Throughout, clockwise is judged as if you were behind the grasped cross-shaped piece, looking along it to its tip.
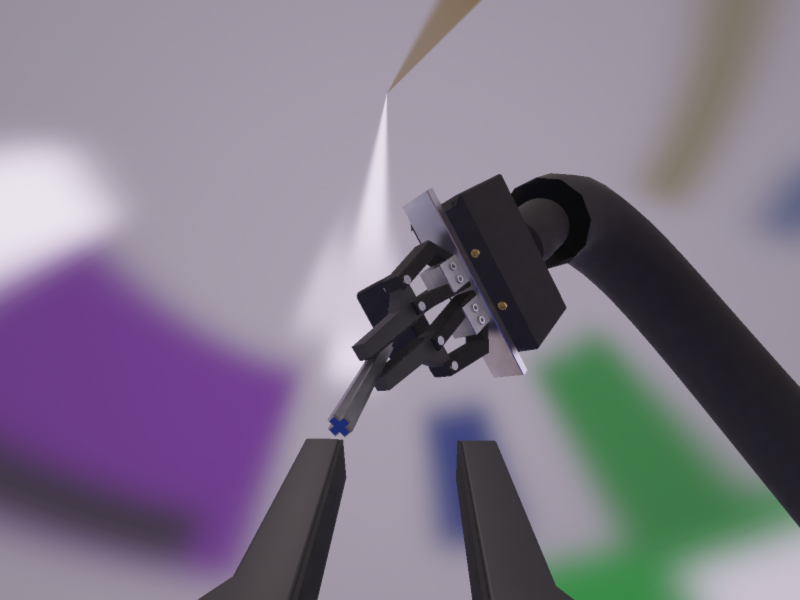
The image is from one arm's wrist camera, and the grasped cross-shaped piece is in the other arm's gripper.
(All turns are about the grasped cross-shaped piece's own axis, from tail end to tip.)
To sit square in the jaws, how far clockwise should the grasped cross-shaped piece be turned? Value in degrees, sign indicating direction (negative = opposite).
-15

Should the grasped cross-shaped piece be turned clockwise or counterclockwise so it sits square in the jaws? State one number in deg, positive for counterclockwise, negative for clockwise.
+15
